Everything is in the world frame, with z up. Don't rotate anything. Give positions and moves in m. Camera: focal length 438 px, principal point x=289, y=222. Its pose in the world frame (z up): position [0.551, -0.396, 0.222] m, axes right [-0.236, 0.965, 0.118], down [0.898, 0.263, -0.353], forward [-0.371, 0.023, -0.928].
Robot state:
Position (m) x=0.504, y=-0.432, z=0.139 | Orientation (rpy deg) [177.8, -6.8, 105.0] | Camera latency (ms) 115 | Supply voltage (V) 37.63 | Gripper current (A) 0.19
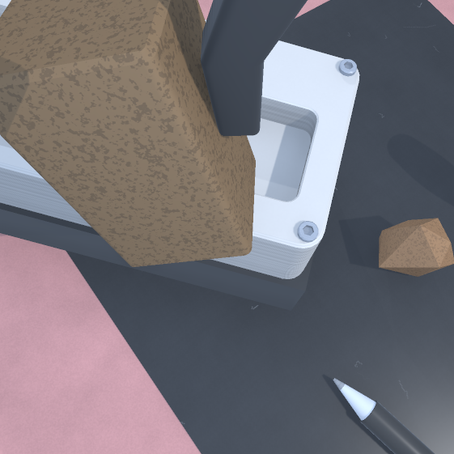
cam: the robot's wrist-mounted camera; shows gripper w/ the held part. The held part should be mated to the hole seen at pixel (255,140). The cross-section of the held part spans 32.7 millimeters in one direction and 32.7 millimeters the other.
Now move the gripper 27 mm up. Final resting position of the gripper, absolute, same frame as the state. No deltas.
x=0.504, y=-0.432, z=0.166
